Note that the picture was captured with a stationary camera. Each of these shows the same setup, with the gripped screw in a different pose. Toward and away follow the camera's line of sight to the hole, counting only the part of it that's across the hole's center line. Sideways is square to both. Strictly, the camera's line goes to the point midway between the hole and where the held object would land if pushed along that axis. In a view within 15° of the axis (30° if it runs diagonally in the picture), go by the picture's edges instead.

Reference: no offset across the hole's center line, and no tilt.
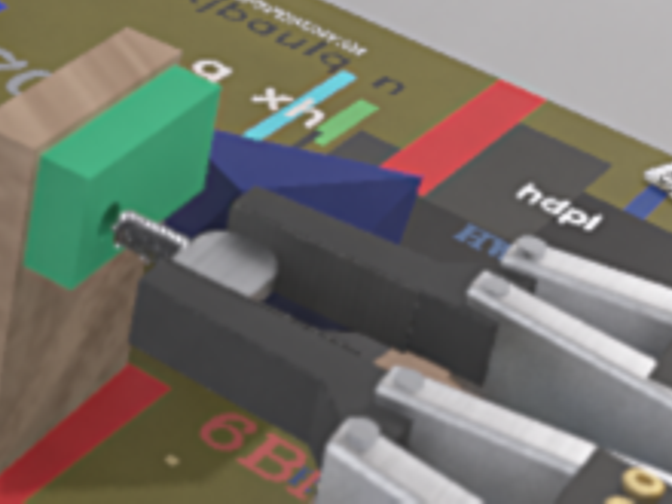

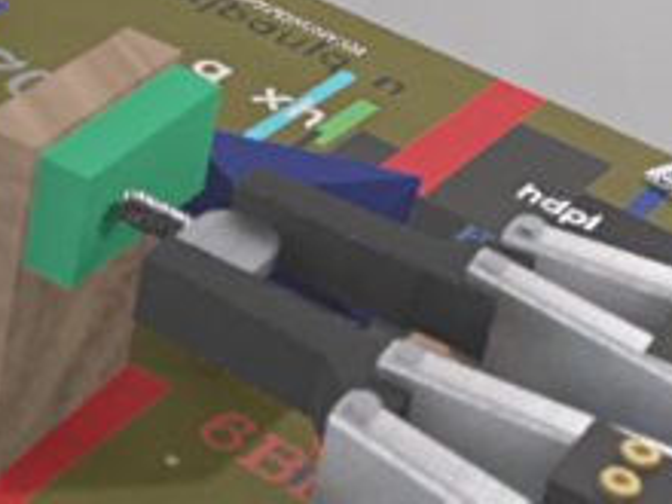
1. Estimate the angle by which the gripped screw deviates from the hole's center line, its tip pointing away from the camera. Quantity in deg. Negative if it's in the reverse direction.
0
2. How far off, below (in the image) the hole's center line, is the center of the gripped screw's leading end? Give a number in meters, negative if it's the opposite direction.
-0.0035

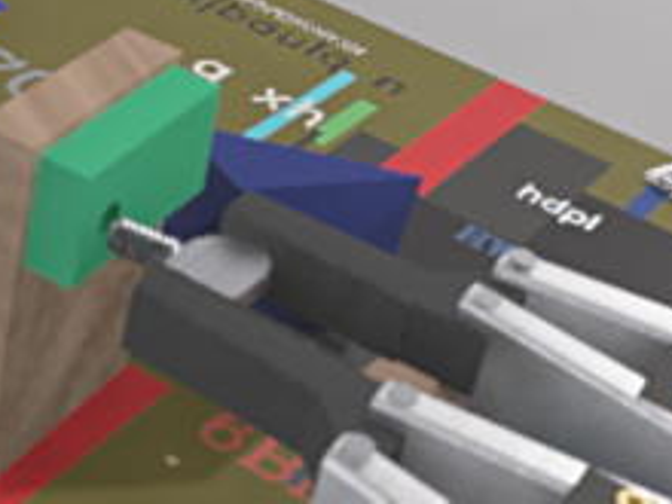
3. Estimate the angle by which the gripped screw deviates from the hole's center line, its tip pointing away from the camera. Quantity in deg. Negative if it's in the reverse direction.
4
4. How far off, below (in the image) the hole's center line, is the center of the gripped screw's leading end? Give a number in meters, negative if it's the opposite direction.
0.0016

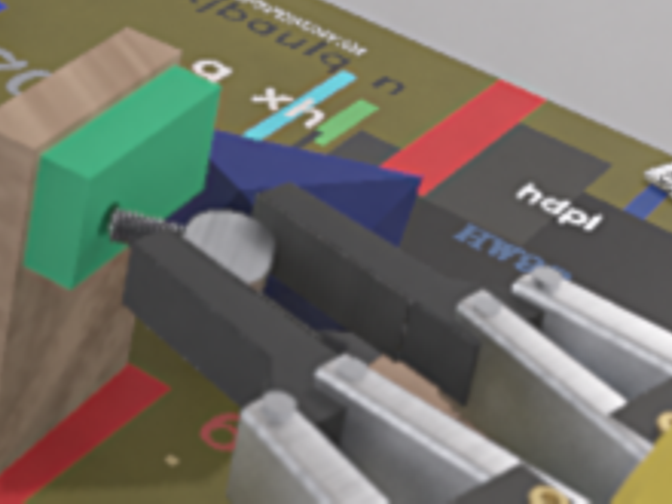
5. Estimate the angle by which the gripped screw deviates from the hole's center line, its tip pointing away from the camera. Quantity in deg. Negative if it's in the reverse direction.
-15
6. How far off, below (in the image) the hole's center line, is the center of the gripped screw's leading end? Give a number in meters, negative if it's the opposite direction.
0.0002

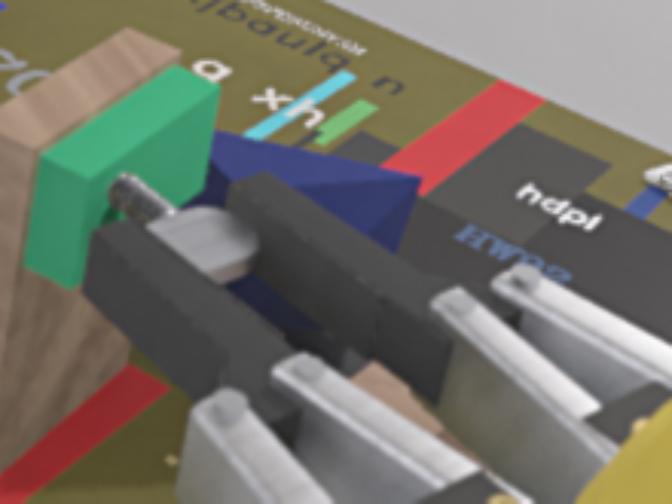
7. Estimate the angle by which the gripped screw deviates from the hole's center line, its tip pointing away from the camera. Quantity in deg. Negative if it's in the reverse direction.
14
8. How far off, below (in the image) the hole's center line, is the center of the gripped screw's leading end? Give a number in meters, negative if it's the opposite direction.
-0.0055
